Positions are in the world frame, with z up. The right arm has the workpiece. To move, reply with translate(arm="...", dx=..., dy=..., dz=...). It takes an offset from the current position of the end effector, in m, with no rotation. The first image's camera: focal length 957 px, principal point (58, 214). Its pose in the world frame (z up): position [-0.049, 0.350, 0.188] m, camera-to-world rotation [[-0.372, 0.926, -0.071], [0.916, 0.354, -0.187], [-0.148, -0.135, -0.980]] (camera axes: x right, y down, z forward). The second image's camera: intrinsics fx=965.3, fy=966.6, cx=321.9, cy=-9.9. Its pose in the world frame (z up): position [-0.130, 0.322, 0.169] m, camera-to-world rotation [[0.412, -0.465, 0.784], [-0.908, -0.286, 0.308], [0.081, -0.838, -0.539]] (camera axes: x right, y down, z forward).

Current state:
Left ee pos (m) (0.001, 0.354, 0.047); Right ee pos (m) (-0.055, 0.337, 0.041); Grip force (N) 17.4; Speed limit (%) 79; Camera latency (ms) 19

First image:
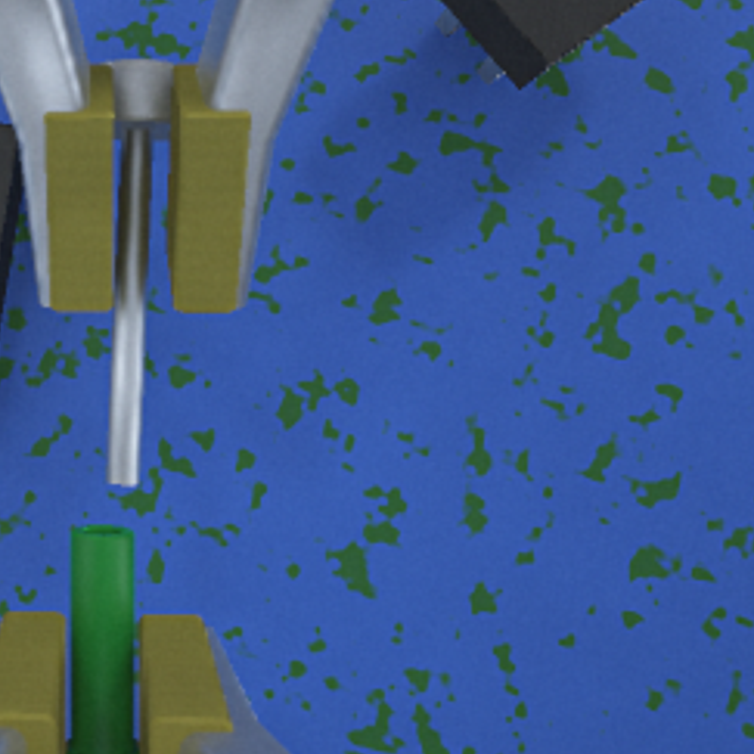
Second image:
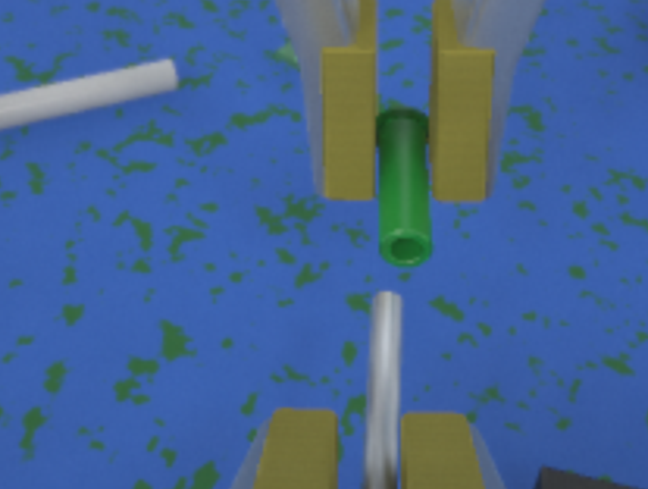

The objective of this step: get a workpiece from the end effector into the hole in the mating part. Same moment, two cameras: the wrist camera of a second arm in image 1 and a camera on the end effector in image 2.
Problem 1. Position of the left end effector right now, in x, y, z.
(0.001, 0.354, 0.047)
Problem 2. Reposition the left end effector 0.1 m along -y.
translate(arm="left", dx=0.000, dy=-0.100, dz=0.000)
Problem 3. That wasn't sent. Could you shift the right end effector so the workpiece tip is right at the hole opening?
translate(arm="right", dx=0.006, dy=0.000, dz=0.006)
